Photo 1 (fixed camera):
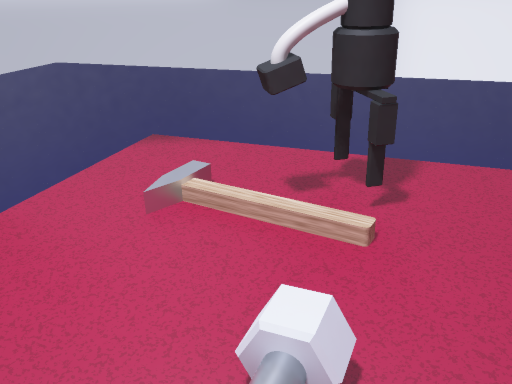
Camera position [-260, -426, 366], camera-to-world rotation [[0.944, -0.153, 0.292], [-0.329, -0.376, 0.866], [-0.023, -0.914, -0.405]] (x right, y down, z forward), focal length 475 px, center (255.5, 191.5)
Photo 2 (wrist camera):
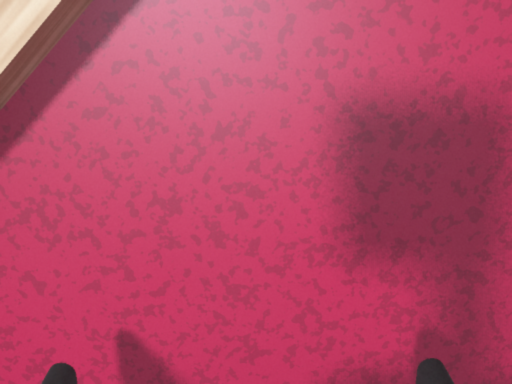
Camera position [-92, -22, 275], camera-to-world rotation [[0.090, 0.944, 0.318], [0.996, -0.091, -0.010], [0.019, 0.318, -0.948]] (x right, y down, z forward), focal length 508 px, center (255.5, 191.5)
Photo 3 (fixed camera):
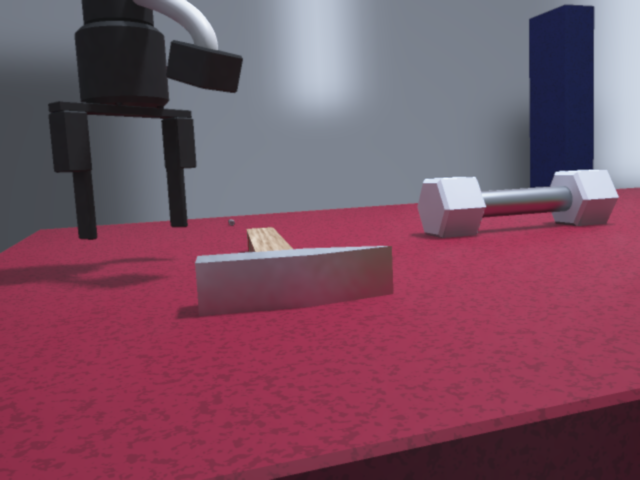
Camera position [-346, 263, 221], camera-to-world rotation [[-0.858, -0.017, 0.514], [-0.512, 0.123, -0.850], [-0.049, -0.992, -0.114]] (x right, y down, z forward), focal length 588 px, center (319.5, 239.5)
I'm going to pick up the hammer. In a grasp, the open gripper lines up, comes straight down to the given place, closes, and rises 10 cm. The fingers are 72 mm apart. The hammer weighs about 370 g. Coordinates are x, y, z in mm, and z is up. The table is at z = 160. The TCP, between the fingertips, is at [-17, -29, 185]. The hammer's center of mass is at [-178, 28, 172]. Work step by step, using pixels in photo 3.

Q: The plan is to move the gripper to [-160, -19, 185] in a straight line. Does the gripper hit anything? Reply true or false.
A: Path of the gripper's tip: [137, 232] to [297, 237]
Height above the table: 25 mm to 25 mm
Nothing is in the way.
Answer: false
